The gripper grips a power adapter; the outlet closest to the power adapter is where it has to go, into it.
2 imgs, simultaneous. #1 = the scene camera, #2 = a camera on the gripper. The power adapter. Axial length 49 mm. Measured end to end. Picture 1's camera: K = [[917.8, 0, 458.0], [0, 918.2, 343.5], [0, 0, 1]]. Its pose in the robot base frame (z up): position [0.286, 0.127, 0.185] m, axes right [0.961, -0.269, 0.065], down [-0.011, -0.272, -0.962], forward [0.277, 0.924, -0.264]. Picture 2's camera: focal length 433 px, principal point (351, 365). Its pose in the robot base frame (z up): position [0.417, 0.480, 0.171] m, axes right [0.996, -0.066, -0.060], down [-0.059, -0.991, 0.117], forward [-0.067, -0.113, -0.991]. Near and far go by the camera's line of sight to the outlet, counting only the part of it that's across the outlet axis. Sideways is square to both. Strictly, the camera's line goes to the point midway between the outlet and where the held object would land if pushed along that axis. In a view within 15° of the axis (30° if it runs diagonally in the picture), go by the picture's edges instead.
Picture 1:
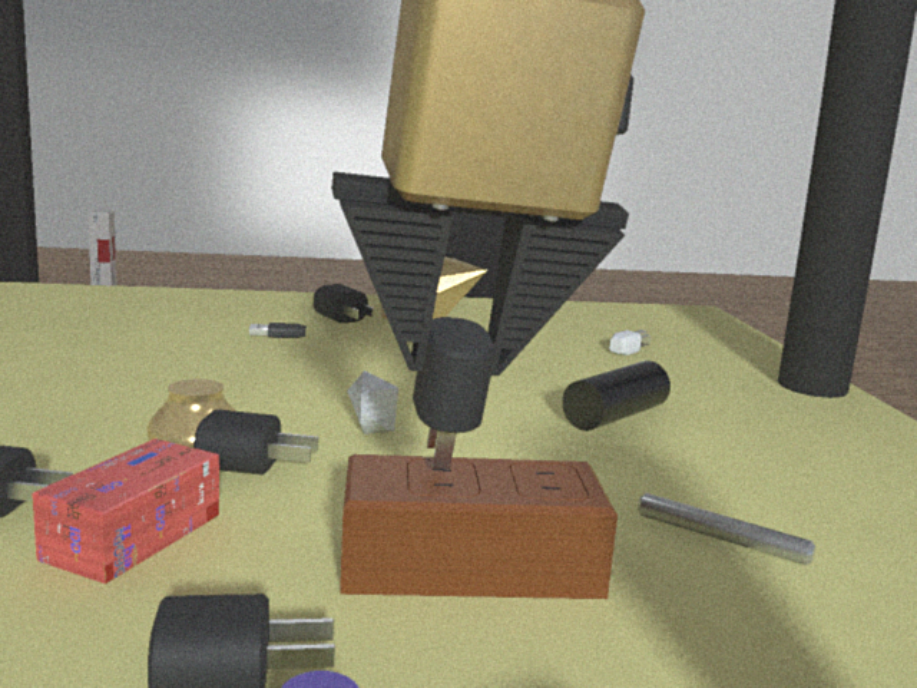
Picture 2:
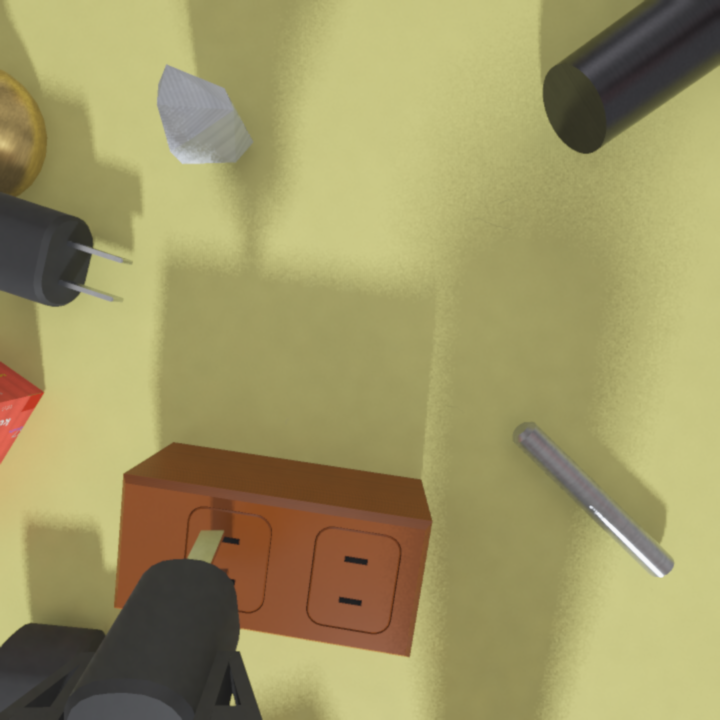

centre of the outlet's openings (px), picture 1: (442, 477)
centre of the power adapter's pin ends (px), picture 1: (437, 457)
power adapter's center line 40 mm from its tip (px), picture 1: (456, 357)
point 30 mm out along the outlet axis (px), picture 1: (448, 395)
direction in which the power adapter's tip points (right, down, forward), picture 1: [-0.16, 0.89, 0.42]
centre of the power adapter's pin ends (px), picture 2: (215, 551)
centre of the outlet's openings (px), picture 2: (226, 560)
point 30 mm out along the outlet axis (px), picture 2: (178, 637)
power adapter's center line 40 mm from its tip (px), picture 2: (153, 700)
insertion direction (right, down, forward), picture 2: [0.06, -0.12, 0.99]
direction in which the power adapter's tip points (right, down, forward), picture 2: [-0.01, -0.30, 0.96]
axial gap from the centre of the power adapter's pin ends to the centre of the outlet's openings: 5 mm
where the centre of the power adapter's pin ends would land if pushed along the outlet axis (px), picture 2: (221, 541)
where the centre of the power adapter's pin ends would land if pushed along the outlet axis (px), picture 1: (436, 470)

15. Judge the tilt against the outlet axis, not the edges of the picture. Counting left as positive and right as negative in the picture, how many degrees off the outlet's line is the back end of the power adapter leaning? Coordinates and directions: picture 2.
-9°

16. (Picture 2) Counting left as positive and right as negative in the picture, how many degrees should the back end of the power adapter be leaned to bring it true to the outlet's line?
9°

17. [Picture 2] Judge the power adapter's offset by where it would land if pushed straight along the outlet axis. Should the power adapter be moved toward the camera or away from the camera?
away from the camera

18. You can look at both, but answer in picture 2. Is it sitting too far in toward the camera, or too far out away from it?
Too far in toward the camera

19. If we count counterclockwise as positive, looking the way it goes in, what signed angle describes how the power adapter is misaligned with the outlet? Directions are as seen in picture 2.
8°

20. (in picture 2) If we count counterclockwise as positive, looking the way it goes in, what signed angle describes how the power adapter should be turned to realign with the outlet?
-8°

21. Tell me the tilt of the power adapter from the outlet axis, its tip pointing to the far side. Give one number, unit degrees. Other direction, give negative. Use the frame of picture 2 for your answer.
-7

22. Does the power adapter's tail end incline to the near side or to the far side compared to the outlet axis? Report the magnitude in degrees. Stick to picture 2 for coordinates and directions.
far side, 7 deg
